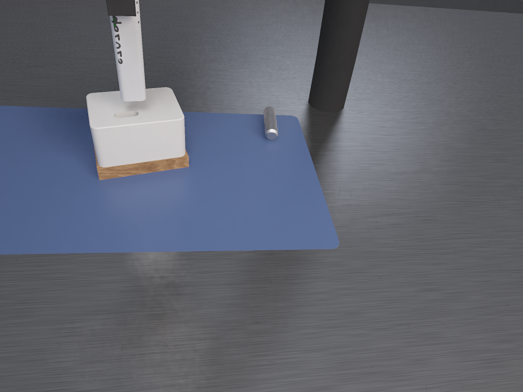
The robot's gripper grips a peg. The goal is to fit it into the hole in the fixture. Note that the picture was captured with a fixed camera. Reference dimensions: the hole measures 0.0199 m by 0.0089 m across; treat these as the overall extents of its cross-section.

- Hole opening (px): (126,114)
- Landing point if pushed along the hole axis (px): (135,113)
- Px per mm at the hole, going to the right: 1.3
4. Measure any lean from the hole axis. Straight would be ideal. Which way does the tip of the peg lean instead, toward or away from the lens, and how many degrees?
Away from the lens, 12°
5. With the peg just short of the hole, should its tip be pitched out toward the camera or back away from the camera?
Out toward the camera
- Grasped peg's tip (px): (133,97)
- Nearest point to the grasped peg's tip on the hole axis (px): (124,98)
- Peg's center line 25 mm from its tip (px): (130,71)
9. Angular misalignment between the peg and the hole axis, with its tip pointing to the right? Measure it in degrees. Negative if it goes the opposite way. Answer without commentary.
-1
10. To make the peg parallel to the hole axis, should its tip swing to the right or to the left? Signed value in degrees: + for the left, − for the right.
-1
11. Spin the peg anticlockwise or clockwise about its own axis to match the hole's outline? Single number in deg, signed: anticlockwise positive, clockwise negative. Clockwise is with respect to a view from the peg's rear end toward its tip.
5
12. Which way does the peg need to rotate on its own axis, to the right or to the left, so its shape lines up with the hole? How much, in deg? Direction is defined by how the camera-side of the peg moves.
5° right
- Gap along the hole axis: 15 mm
